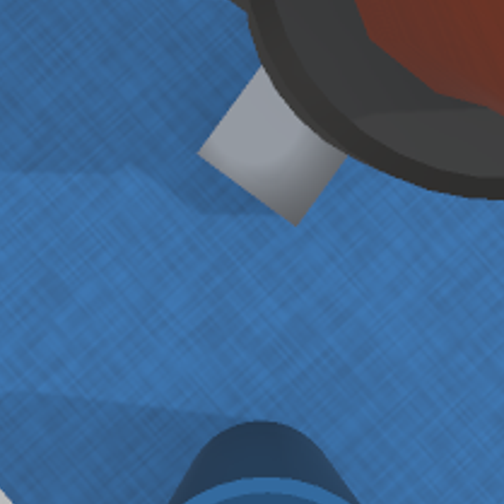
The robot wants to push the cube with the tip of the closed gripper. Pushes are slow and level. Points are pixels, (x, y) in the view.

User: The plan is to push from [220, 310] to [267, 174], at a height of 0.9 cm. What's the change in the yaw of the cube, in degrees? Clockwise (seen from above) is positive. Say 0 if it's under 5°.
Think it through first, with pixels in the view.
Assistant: In the view, it goes mostly up.
The center of mass is at [280, 138].
The push's line passes through the center of mass.
Pushing up, through the center of mass, slides it with almost no turn.
Answer: 0
